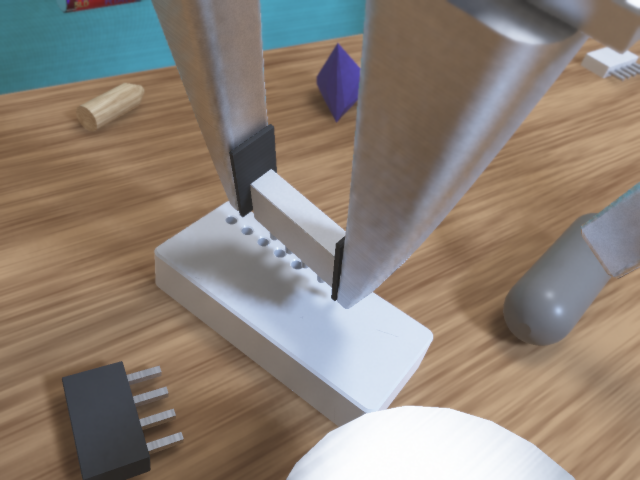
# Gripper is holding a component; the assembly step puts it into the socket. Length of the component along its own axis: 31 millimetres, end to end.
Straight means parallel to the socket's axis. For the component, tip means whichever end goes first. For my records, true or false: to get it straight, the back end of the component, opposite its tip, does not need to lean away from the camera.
False
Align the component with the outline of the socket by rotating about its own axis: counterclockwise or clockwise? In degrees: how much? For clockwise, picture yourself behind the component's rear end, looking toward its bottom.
7° counterclockwise
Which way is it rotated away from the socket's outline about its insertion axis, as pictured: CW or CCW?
CW
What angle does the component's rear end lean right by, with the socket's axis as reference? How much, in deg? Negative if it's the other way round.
-7
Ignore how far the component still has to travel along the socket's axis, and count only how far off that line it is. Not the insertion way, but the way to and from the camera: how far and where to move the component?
13.2 mm farther from the camera
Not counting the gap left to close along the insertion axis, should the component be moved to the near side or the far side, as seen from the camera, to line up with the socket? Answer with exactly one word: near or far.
far
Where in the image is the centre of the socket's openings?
(263, 241)
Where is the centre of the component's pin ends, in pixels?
(305, 264)
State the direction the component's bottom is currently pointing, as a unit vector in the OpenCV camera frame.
[-0.02, 0.53, 0.85]
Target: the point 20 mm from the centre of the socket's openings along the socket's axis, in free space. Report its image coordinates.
(269, 200)
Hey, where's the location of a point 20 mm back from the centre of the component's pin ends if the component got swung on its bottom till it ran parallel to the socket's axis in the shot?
(314, 223)
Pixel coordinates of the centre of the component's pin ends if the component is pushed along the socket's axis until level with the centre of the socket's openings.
(303, 275)
